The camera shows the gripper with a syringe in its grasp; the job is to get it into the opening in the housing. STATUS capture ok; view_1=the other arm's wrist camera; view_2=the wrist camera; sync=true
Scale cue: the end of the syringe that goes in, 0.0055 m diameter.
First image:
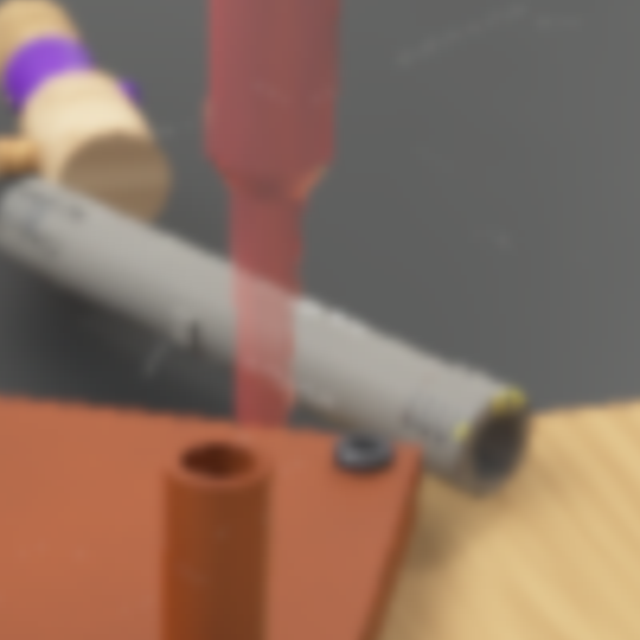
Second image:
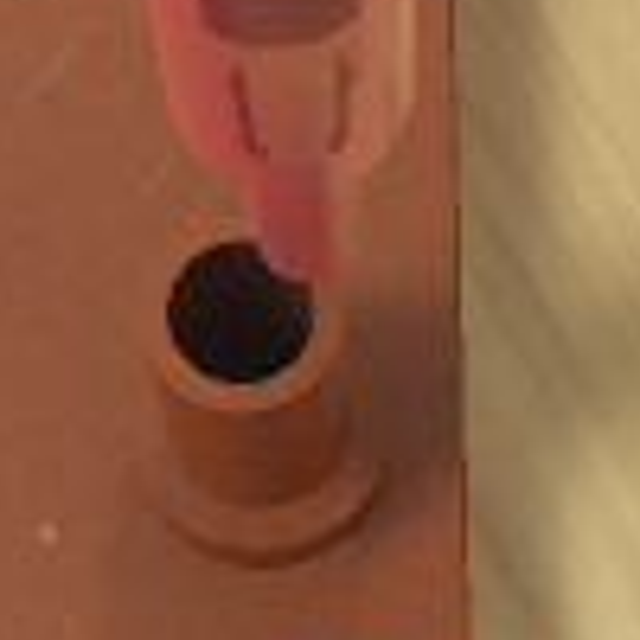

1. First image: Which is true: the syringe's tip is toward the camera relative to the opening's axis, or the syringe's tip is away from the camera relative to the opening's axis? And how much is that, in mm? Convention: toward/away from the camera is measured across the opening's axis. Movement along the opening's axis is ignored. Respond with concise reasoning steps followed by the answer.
The first image: tip at (262, 418), opening at (218, 460)
The second image: tip at (306, 235), opening at (241, 311)
Let g be the gap along the axis, d the offset away from the first image's camera, and s the offset to the right in the first image
s ≈ 3.5 mm
In the first image it looks 3.5 mm out along the axis: 0.89 g + 0.46 d = 3.5
In the second image it looks 2.8 mm out along the axis: 0.25 g + 0.97 d + 0.03 s = 2.8
Solving: g = 2.9 mm, d = 2.0 mm
So: away, 2.0 mm
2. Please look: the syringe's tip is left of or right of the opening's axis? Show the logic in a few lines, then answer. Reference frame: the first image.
Tip at (262, 418), opening at (218, 460)
Gap along the axis ≈ 2.9 mm
Pushed straight in, it lands at (261, 450)
Its miss has a component of 42.5 px right
Scale that way ≈ 12.13 px/mm
Offset = 42.5 / 12.13 = 3.5 mm
So: right
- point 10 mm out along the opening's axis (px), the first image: (220, 350)
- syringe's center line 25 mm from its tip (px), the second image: (288, 65)
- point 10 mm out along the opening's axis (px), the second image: (231, 254)
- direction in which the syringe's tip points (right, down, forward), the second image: [0.05, 0.31, 0.95]
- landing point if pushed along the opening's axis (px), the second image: (308, 252)
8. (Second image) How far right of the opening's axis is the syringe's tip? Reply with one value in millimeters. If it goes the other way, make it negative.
3.0
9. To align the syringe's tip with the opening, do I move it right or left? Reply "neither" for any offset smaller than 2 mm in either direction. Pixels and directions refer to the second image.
left
